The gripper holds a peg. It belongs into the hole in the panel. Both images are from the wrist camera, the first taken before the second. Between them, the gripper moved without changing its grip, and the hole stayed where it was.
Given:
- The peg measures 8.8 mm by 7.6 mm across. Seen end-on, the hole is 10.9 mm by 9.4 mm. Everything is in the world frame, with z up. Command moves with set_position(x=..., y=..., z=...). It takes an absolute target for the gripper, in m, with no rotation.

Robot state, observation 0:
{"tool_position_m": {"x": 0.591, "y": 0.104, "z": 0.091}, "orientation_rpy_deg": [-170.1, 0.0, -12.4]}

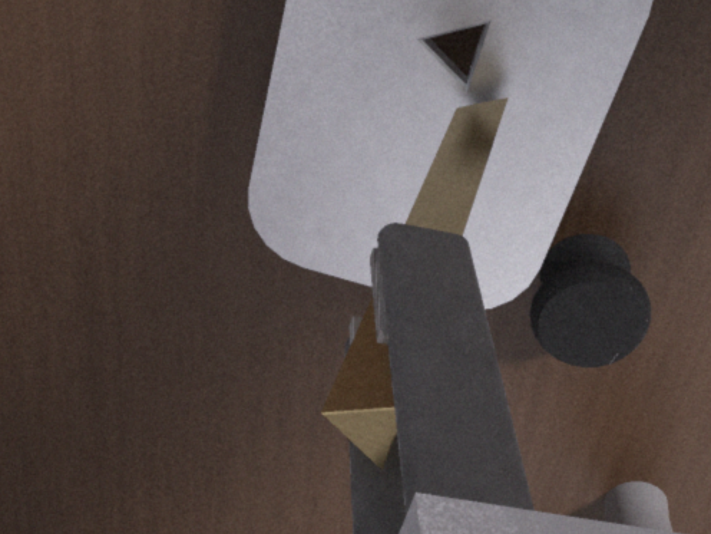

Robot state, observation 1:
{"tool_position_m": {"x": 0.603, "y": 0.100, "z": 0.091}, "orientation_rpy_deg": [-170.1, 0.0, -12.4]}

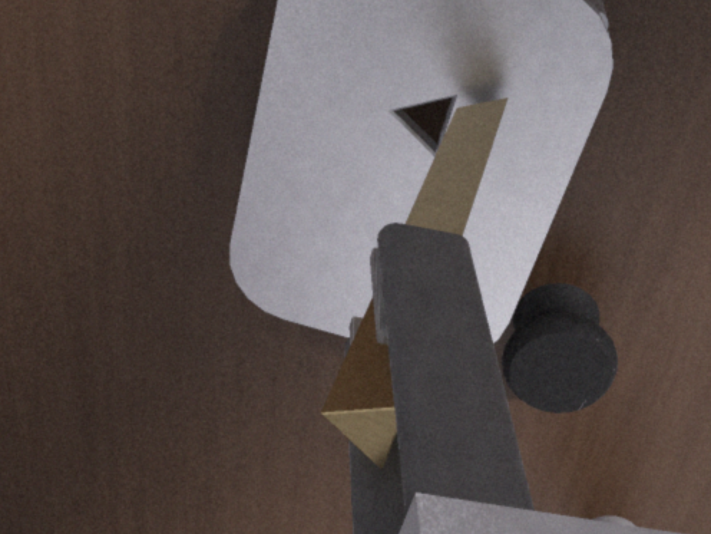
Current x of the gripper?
0.603 m
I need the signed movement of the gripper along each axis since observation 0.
{"x": 0.012, "y": -0.004, "z": 0.000}
